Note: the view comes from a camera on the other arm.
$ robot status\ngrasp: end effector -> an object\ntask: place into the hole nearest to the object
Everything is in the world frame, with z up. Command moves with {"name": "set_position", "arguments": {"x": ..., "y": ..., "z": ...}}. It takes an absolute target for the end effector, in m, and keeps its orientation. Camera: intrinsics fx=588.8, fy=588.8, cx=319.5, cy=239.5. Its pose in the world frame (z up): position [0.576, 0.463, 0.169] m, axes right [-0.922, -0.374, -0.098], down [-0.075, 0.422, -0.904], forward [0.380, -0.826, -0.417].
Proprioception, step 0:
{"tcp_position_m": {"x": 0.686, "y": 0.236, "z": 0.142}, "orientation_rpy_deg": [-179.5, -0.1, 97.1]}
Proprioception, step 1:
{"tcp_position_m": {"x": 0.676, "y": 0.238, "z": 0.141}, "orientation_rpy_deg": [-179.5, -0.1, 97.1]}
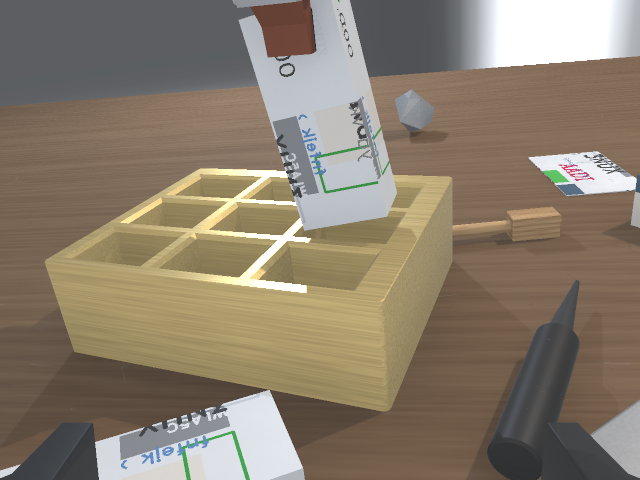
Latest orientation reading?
[-179.5, -0.1, 97.1]
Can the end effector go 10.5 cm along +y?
{"name": "set_position", "arguments": {"x": 0.676, "y": 0.343, "z": 0.141}}
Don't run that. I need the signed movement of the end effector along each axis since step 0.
{"x": -0.010, "y": 0.002, "z": -0.001}
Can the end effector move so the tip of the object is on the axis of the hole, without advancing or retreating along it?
{"name": "set_position", "arguments": {"x": 0.678, "y": 0.236, "z": 0.141}}
